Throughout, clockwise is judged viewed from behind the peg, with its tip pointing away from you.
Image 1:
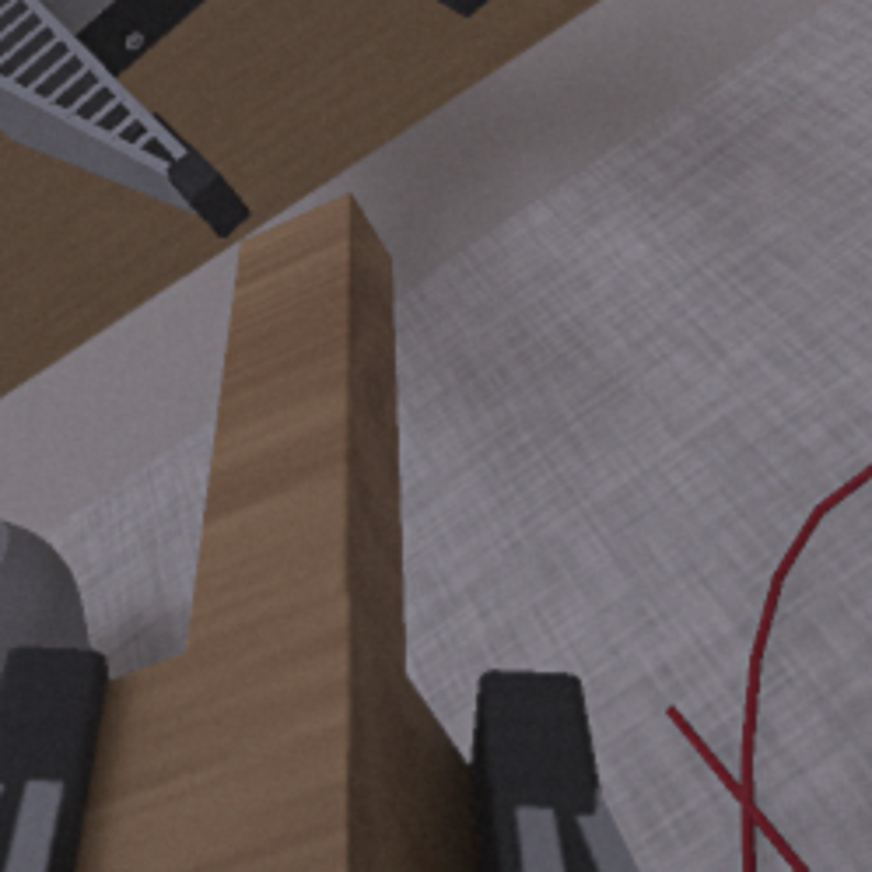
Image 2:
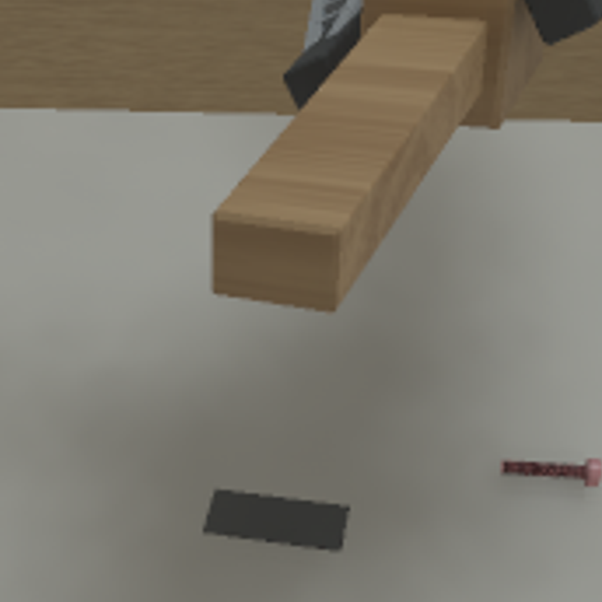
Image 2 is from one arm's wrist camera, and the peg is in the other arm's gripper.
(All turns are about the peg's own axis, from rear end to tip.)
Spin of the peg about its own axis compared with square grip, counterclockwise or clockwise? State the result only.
Counterclockwise
